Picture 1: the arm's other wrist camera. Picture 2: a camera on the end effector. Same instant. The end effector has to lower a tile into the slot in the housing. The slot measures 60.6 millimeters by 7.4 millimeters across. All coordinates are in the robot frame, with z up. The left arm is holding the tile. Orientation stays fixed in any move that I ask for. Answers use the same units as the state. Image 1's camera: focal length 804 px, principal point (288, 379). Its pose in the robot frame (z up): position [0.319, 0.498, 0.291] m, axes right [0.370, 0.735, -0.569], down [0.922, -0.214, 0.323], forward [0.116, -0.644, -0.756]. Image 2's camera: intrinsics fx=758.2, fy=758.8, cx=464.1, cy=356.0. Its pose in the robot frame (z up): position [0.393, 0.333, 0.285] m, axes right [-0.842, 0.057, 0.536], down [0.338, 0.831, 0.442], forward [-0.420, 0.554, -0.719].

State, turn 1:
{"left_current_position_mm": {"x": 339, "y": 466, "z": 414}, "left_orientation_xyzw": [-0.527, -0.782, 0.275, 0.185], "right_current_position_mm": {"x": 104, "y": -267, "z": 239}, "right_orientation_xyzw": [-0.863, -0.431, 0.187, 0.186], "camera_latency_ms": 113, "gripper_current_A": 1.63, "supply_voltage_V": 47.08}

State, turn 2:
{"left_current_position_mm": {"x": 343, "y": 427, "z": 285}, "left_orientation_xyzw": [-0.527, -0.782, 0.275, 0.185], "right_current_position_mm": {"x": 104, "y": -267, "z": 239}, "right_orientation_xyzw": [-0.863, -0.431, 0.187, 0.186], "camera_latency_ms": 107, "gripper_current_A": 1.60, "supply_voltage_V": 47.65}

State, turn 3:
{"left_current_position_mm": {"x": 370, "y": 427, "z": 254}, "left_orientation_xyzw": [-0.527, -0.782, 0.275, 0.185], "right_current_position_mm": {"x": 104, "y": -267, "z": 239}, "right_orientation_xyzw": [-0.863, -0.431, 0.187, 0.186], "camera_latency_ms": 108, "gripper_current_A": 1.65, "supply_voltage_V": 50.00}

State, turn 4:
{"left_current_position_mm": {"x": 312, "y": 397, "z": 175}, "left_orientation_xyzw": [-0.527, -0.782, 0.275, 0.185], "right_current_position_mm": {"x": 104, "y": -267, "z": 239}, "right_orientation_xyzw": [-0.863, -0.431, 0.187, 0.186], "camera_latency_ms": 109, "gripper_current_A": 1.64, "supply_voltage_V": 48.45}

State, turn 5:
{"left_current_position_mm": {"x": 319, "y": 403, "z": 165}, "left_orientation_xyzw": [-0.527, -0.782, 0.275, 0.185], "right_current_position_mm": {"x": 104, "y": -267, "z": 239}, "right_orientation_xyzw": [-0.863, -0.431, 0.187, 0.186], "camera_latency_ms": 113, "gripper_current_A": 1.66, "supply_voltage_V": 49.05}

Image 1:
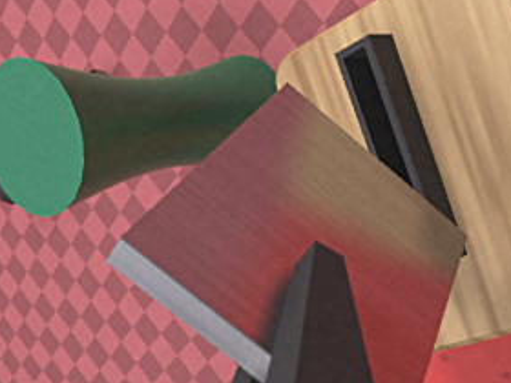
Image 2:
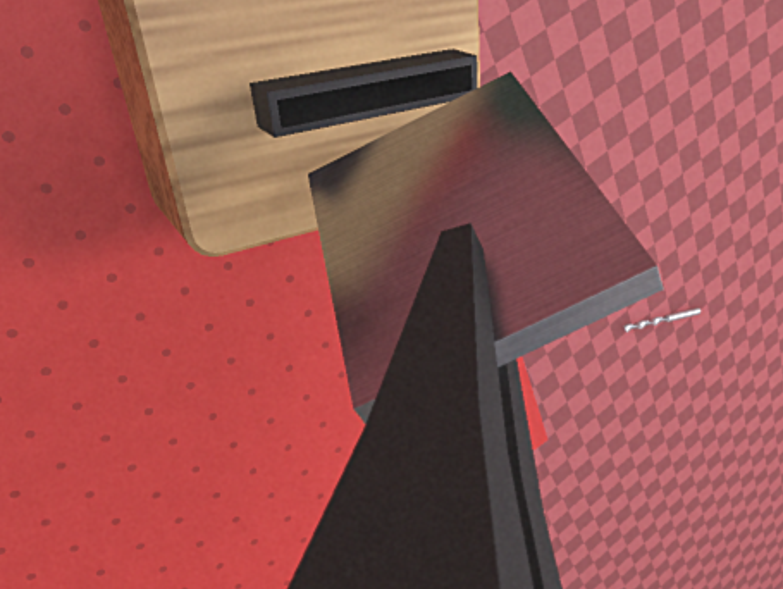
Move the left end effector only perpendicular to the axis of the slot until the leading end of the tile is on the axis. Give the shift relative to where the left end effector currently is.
{"x": -2, "y": -5, "z": 0}
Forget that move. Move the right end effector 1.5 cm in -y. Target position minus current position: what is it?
{"x": 0, "y": -15, "z": 0}
